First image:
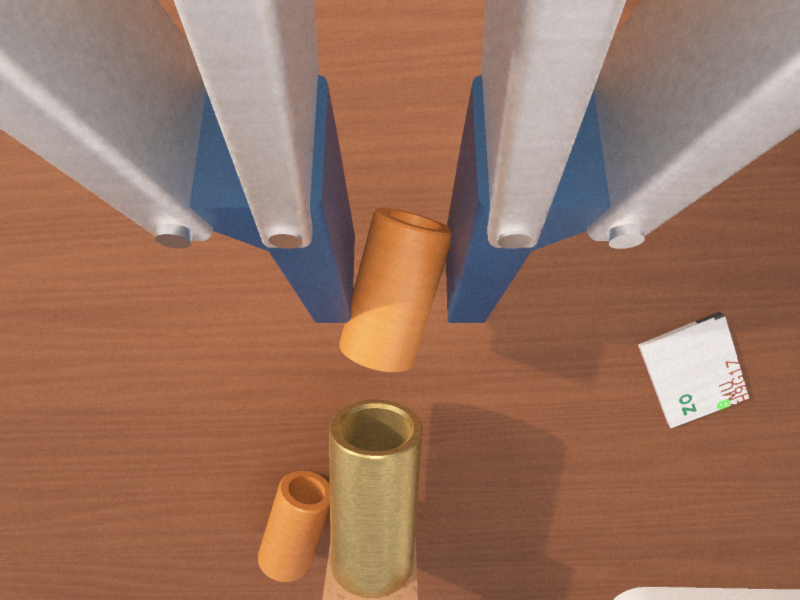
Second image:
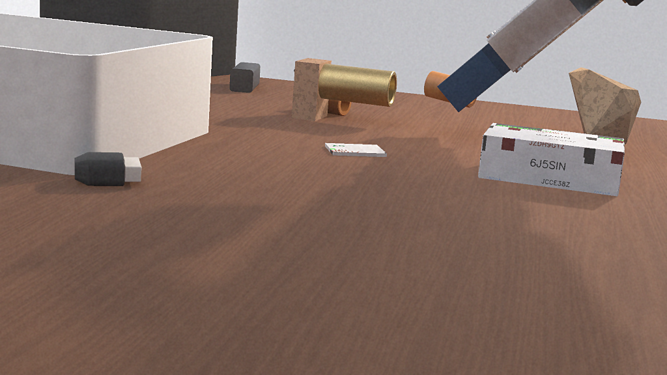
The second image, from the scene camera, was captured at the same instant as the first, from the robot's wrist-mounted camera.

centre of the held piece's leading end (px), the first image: (376, 352)
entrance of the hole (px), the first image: (376, 425)
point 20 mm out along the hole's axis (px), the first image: (377, 357)
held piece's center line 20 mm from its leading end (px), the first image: (400, 270)
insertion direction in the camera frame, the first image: [-0.04, 0.91, 0.41]
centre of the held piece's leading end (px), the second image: (430, 83)
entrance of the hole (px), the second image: (392, 89)
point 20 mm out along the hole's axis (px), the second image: (421, 92)
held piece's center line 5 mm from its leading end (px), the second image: (436, 85)
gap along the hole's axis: 25.2 mm
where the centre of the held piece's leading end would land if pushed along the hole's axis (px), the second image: (393, 79)
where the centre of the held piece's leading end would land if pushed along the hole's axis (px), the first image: (374, 442)

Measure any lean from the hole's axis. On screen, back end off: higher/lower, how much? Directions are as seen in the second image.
Lower, 7°

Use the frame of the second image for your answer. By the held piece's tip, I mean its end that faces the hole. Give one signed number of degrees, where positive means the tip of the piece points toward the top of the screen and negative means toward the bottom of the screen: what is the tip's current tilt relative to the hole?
7

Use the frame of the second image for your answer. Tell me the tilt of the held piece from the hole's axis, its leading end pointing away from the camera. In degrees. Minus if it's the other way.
12

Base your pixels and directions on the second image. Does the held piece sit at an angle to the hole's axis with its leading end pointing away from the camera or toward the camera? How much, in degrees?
12 degrees away

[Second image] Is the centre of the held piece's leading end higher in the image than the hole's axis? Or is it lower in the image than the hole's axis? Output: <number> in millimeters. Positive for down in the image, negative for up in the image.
-6.5

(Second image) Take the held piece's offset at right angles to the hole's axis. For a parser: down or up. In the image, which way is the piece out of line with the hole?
up

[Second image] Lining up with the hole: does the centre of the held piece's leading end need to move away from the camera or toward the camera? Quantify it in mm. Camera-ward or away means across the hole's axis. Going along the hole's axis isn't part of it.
0.8 mm away

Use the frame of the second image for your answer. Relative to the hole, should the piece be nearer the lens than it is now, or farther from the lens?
Farther

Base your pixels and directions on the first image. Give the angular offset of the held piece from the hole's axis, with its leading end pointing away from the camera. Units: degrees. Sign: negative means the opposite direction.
-5

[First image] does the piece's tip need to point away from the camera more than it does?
yes

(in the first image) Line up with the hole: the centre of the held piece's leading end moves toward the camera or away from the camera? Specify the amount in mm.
6.6 mm away

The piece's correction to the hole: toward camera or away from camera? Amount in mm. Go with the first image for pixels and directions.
Away from camera, 6.6 mm.

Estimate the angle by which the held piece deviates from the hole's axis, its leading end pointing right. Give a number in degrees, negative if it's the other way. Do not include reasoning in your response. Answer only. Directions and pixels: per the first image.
-13

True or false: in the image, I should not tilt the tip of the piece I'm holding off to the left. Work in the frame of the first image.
True
